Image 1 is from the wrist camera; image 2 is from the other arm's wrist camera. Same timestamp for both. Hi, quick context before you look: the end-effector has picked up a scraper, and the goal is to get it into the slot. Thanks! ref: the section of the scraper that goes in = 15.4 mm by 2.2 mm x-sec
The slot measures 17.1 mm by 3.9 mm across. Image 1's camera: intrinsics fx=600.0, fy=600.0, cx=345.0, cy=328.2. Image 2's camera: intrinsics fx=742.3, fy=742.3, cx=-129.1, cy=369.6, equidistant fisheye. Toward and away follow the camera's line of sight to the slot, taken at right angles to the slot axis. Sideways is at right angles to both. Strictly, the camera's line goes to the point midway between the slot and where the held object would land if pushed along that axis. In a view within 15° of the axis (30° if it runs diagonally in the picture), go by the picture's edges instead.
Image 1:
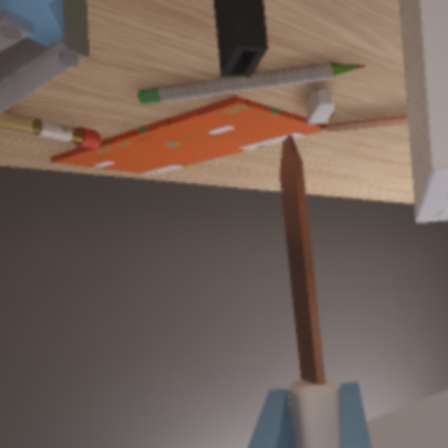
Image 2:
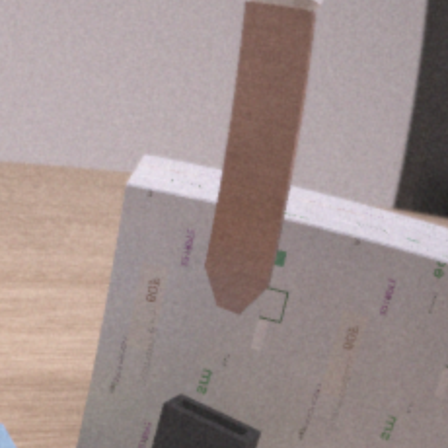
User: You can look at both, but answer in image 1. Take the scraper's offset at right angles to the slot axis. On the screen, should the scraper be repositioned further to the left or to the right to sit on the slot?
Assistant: It should be repositioned further to the left.
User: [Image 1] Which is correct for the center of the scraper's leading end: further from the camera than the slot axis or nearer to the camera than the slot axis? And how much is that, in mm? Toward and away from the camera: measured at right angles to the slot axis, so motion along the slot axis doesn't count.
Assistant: 3.4 mm nearer
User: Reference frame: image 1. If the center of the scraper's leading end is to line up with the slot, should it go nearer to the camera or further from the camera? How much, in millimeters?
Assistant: 3.4 mm further
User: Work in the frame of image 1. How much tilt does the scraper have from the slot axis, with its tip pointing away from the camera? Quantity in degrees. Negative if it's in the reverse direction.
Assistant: 0
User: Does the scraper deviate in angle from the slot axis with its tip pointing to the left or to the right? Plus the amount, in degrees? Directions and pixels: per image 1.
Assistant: 1° left
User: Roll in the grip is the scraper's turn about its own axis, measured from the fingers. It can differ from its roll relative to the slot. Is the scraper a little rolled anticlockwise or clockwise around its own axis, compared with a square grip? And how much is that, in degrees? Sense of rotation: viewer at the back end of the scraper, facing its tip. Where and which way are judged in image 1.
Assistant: 22° clockwise
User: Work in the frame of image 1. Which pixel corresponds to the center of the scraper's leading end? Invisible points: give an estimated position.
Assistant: (287, 138)
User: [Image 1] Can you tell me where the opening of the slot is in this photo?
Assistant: (243, 63)
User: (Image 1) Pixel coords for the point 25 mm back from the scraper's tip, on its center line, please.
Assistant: (297, 230)
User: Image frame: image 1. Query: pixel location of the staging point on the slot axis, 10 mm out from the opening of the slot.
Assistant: (246, 100)
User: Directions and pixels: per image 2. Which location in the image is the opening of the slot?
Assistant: (212, 417)
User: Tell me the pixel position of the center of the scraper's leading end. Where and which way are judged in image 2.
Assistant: (228, 310)
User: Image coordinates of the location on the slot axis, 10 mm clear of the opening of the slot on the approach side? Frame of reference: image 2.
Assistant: (224, 376)
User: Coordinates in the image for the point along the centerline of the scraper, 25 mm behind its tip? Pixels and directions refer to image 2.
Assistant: (252, 200)
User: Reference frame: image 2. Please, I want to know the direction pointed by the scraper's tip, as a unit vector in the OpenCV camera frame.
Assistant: [-0.06, 0.91, 0.42]
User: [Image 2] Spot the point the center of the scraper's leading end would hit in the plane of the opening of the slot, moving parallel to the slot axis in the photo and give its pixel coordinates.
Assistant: (206, 396)
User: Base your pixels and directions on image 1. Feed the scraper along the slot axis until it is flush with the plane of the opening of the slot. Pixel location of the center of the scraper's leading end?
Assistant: (279, 56)
